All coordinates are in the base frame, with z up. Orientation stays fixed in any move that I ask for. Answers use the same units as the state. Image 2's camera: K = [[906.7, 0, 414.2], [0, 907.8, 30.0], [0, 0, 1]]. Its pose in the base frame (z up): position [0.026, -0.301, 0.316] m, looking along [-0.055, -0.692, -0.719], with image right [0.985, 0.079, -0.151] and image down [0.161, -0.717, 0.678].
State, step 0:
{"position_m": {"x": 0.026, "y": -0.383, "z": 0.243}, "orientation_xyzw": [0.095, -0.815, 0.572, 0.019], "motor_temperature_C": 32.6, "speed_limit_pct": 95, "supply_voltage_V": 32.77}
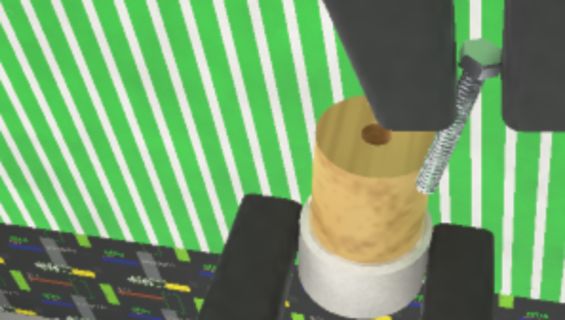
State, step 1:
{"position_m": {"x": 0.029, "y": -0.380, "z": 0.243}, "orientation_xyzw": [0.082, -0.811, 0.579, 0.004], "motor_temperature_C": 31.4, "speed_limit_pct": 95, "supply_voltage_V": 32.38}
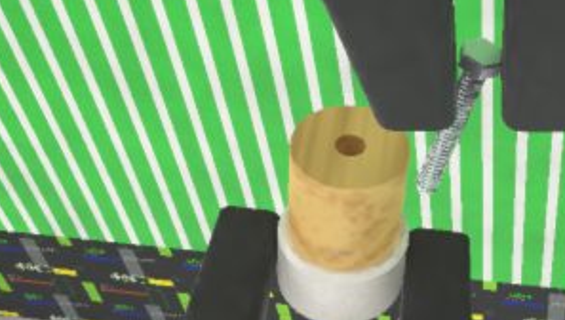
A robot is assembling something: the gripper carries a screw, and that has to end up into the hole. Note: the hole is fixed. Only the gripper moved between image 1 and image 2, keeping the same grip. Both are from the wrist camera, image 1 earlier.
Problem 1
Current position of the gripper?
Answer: {"x": 0.029, "y": -0.380, "z": 0.243}

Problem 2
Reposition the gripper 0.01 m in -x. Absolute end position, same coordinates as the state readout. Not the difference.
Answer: {"x": 0.019, "y": -0.380, "z": 0.243}
